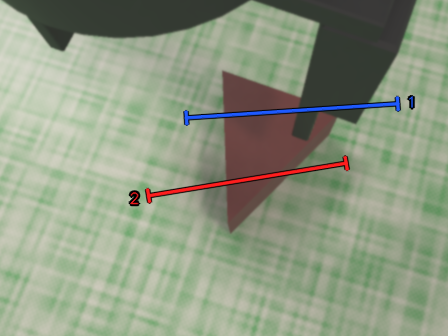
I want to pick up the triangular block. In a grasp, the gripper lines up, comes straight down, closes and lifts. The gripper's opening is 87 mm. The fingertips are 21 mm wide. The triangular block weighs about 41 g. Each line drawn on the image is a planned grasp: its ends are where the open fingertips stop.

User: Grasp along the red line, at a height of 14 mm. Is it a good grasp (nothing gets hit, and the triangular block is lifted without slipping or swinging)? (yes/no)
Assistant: yes
